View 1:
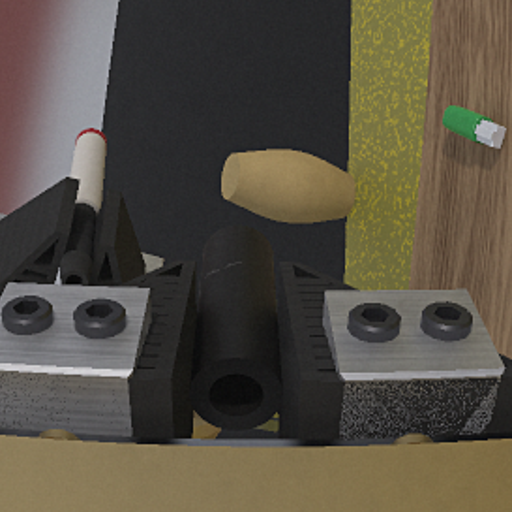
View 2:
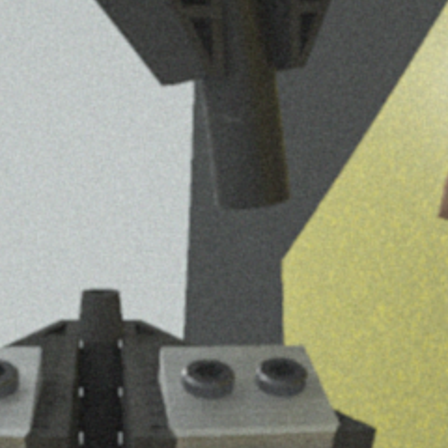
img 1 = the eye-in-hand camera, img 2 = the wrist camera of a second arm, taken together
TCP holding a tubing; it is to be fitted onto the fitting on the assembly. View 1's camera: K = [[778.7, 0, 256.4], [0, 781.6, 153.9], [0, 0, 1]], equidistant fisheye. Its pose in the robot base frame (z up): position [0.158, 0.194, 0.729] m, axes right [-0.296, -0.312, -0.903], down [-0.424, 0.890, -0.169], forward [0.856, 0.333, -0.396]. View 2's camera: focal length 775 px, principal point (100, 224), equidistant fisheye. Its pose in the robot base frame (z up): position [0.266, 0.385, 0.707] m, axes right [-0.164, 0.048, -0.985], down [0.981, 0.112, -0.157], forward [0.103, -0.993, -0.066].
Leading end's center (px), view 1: (237, 256)
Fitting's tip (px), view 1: (74, 282)
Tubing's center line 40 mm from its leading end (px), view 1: (236, 392)
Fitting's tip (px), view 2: (100, 291)
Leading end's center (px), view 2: (253, 204)
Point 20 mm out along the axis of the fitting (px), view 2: (100, 149)
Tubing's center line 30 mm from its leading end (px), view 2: (230, 26)
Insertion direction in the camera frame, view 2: [0.00, 0.99, 0.11]
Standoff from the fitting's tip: 10.7 mm
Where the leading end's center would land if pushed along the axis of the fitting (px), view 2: (252, 266)
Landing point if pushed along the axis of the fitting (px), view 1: (231, 228)

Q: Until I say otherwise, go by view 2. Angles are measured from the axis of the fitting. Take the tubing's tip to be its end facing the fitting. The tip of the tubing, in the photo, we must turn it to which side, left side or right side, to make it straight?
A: left

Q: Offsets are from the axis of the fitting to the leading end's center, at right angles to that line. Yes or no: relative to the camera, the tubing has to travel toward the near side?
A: Yes

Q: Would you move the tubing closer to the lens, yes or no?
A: Yes

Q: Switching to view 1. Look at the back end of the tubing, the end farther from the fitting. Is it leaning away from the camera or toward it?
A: Toward it

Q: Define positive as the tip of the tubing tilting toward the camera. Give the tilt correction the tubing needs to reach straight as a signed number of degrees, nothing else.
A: 3

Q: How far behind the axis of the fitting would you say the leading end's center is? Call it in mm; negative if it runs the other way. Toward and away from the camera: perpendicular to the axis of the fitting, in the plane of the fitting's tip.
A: -10.7

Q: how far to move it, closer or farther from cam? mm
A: farther, 10.7 mm

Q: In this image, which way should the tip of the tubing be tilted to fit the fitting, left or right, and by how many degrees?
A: Left, 7 degrees

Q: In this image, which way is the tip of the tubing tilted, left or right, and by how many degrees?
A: Right, 7 degrees
